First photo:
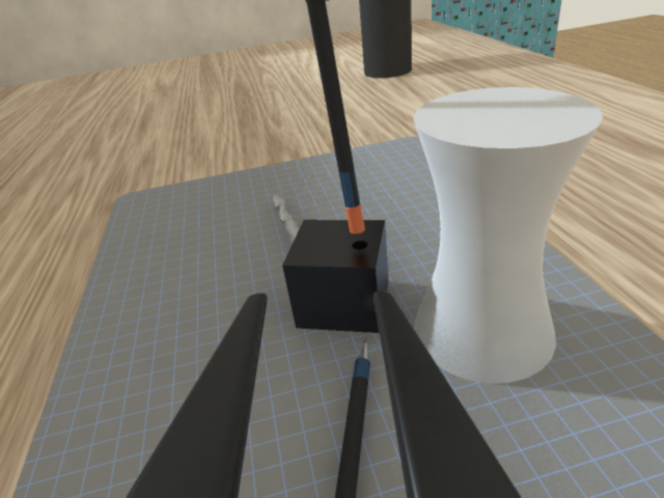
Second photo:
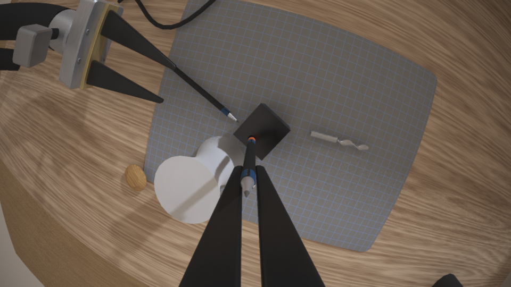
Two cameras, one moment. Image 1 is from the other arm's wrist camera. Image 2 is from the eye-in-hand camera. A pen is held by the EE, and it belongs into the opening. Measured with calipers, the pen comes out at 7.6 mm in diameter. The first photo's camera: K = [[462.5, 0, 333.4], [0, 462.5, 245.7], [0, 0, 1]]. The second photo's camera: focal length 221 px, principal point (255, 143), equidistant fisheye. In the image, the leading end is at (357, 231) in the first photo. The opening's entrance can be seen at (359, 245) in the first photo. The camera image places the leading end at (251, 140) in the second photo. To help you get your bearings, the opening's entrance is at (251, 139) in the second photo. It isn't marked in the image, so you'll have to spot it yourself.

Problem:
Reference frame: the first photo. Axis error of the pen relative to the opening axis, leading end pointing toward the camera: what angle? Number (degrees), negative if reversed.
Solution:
6.4
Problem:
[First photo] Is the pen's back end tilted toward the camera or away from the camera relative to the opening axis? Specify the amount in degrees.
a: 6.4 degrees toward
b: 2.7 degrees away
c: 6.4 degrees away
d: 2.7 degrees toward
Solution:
c
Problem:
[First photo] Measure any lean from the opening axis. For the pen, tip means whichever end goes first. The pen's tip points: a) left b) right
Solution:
b
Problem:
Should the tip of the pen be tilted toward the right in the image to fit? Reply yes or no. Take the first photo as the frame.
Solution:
no
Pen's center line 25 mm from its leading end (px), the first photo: (349, 185)
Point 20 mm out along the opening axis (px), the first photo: (356, 211)
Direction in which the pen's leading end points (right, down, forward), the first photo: [0.18, 0.87, 0.45]
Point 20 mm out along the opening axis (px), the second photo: (248, 142)
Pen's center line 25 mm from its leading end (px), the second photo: (251, 144)
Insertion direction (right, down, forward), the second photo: [0.13, -0.17, 0.98]
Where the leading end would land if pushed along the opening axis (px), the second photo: (252, 139)
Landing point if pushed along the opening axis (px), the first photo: (358, 243)
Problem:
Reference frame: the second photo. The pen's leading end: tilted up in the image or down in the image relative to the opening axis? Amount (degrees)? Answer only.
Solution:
0.4 degrees down
